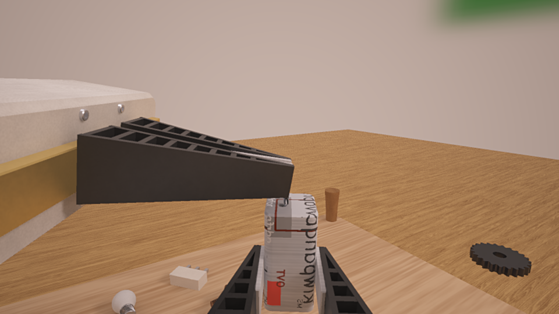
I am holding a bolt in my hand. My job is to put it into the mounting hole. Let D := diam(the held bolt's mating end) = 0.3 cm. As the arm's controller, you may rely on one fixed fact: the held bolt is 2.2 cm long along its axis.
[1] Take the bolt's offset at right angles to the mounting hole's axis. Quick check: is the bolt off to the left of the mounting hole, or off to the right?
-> It's off to the right.
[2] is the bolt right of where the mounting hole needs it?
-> yes
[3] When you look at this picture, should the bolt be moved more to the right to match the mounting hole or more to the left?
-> left
